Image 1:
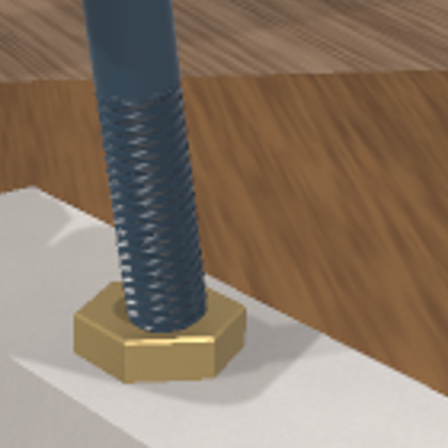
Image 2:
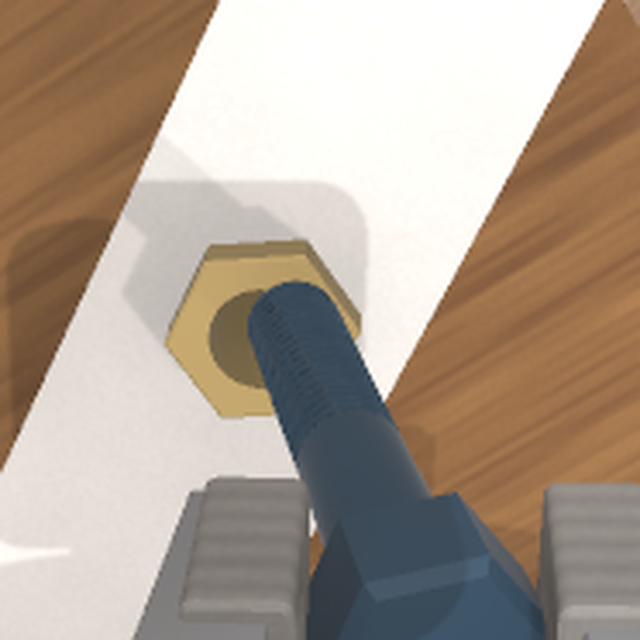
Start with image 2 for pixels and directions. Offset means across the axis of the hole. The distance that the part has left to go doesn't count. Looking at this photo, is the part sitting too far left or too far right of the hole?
It's sitting too far right.

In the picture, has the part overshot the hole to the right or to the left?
It has overshot to the right.

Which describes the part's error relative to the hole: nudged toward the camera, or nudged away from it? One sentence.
It's nudged toward the camera.

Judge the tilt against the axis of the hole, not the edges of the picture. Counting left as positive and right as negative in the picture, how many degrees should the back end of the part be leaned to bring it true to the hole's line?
12.0°
